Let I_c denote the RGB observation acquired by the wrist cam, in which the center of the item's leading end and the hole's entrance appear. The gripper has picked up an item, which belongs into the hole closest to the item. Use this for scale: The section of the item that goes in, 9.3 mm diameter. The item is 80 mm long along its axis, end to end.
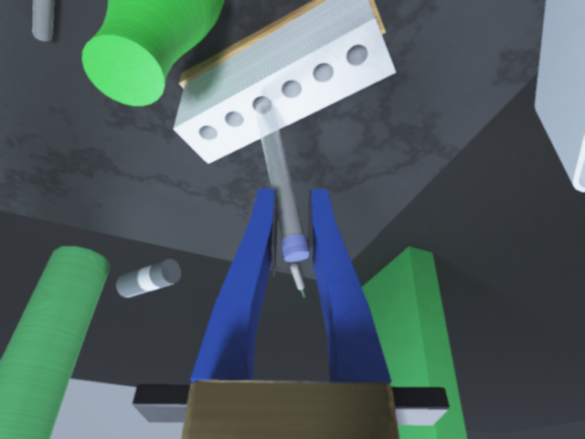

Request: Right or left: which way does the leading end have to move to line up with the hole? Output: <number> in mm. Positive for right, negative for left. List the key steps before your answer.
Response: Leading end at (264, 108), hole at (262, 105)
Gap along the axis ≈ 5.1 mm
Pushed straight in, it lands at (264, 102)
Its miss has a component of 2.1 px right
Scale that way ≈ 1.98 px/mm
Offset = 2.1 / 1.98 = 1.1 mm
=> -1.1
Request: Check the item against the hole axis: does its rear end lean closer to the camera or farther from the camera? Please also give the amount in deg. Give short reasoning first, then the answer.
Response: If it were straight, the item would be seen about 35° from end-on
It's seen about 49° from end-on
Its rear end leans 49 - 35 = 14° farther from the camera, so its leading end points closer to the camera
=> 14° farther
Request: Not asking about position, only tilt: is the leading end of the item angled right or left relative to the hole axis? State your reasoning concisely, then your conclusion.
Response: Leading end at (264, 108)
50 mm back along its center line: (283, 194)
If it were straight, that would be at (262, 179)
The difference has a component of 22.3 px right
At about 2.33 px/mm, that's 22.3 / 2.33 = 9.6 mm
Its rear end leans asin(9.6 / 50) = 11° that way, so its leading end points left
=> left
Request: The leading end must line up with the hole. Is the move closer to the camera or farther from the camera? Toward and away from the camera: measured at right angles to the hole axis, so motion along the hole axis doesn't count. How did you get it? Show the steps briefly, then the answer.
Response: Leading end at (264, 108), hole at (262, 105)
Gap along the axis ≈ 5.1 mm
Pushed straight in, it lands at (264, 102)
Its miss has a component of 3.1 px closer to the camera
Scale that way ≈ 1.7 px/mm
Offset = 3.1 / 1.7 = 1.8 mm
=> farther
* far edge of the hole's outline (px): (261, 113)
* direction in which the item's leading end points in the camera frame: [-0.20, -0.89, 0.42]
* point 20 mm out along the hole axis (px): (261, 130)
